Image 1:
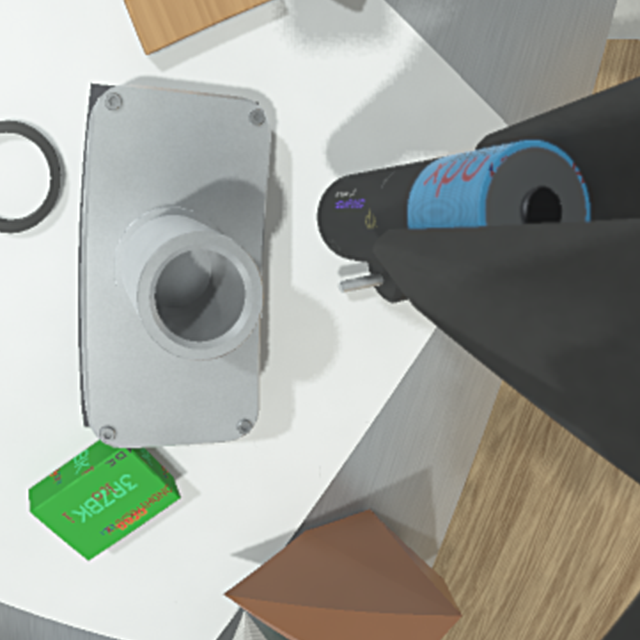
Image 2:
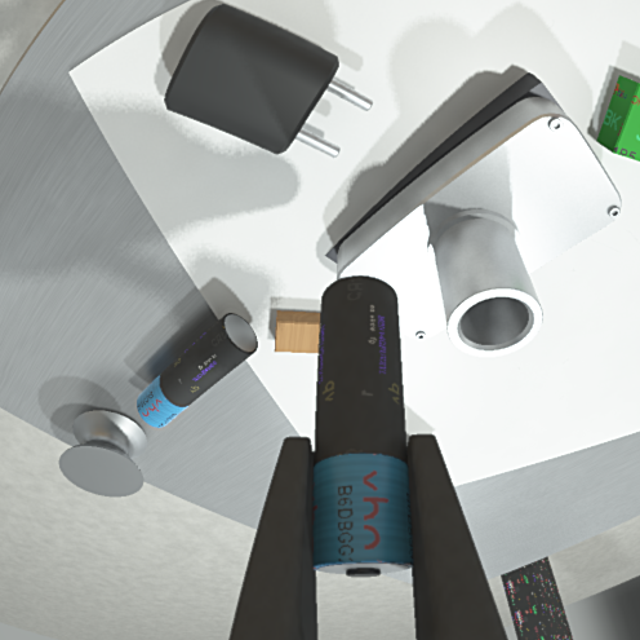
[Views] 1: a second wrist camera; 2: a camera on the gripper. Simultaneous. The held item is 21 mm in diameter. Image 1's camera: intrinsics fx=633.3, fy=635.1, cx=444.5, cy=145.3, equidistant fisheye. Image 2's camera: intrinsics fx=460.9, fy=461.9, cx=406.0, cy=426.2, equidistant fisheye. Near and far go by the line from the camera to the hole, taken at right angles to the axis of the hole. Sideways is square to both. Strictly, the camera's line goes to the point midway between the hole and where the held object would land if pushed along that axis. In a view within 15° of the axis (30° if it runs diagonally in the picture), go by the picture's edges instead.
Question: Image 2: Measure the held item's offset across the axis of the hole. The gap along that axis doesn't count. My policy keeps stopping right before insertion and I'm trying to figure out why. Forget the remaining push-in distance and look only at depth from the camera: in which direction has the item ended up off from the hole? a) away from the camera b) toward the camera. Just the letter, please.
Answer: b
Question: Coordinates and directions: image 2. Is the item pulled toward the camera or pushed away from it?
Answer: pulled
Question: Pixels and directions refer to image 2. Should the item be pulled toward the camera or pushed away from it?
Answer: pushed
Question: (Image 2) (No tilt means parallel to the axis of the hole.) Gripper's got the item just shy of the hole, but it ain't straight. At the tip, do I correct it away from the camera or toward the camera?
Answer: Away
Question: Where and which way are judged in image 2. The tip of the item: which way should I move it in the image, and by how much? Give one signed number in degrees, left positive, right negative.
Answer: 2°
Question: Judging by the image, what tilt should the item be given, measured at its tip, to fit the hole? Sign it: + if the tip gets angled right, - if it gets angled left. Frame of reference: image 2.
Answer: -2°
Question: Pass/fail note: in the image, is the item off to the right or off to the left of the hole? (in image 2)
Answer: Off to the left
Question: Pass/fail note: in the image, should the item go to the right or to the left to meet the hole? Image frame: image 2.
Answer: To the right
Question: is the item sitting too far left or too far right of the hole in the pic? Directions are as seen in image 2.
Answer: too far left
